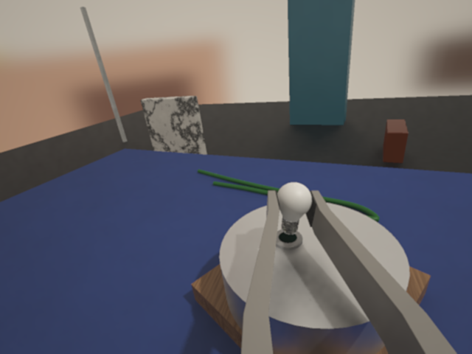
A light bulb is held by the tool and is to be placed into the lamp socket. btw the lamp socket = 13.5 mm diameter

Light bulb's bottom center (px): [289, 228]
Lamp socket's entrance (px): [287, 237]
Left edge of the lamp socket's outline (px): [278, 237]
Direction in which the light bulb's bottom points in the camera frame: [0.00, 0.84, 0.55]
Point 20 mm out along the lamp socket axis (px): [287, 214]
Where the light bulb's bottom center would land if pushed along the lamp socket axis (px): [289, 238]
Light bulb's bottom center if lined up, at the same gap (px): [287, 227]
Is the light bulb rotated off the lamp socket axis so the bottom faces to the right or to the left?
Left
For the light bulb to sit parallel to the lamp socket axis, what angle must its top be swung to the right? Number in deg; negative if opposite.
-7
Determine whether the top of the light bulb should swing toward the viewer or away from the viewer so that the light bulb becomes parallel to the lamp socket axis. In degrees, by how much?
Away, 6 degrees
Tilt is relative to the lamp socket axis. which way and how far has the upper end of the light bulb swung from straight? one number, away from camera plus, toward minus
-6°
